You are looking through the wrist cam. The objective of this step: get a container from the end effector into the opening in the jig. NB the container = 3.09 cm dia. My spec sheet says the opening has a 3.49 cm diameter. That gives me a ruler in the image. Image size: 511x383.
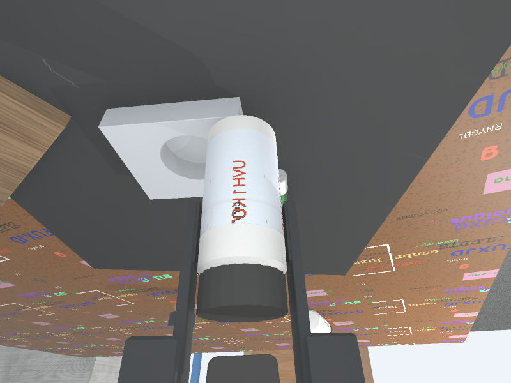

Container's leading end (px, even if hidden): (241, 137)
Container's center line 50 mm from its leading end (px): (242, 237)
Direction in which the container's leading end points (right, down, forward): [-0.02, -0.84, 0.54]
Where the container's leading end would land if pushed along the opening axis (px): (242, 130)

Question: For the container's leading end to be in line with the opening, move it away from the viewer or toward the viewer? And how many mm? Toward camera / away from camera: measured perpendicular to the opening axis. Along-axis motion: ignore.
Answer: Away, 25.5 mm

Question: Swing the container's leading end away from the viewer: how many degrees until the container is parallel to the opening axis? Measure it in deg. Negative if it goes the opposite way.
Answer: 2
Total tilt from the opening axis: 4 deg
